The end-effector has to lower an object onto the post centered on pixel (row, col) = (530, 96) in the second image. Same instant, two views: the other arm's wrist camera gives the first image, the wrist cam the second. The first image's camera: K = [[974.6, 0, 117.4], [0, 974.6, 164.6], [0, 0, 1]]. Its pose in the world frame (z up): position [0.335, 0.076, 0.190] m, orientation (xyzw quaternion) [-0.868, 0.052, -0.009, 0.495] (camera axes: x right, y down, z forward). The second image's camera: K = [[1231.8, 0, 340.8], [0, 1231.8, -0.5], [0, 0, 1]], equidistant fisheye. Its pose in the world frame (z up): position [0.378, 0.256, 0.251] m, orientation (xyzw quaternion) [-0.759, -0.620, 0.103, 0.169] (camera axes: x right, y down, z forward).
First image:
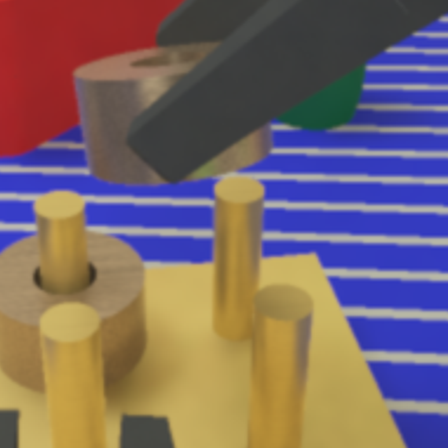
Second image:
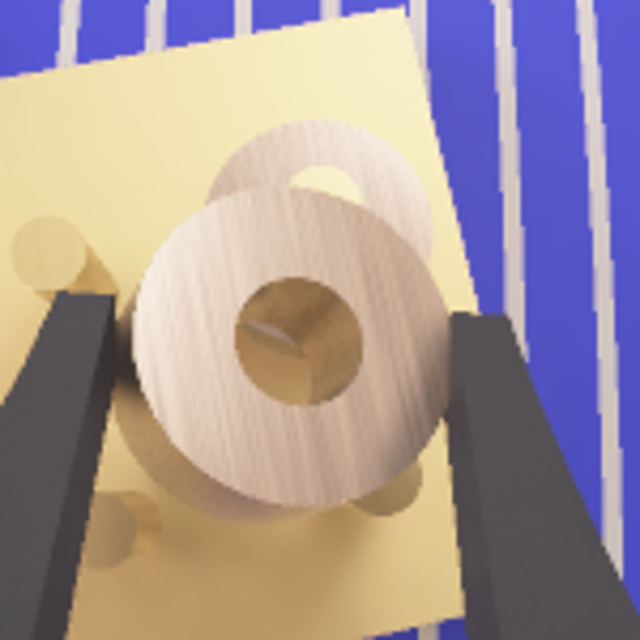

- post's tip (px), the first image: [283, 302]
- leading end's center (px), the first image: [180, 157]
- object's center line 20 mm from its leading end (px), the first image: [168, 66]
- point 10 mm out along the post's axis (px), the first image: [285, 262]
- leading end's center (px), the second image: [254, 379]
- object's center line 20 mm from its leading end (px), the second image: [296, 344]
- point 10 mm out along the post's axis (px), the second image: [86, 533]
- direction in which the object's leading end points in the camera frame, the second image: [-0.31, 0.49, 0.82]
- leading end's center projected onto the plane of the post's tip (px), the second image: [256, 390]
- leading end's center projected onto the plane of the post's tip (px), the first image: [180, 231]
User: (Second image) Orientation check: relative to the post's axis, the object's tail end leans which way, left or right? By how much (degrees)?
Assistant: right, 15°
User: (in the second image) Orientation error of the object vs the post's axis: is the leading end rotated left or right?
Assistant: left
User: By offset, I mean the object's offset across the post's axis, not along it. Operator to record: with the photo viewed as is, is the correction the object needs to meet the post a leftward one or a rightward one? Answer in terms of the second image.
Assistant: Leftward
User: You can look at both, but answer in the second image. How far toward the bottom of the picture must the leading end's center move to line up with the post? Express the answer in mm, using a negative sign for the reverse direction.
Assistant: 22.3
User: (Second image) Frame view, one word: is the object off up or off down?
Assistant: up
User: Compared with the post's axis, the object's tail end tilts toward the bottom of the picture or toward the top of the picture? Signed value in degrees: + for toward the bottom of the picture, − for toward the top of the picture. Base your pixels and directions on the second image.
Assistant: -8
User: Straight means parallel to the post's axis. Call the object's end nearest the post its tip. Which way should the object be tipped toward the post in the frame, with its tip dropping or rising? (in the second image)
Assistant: rising
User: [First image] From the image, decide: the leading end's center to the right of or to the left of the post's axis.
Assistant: left
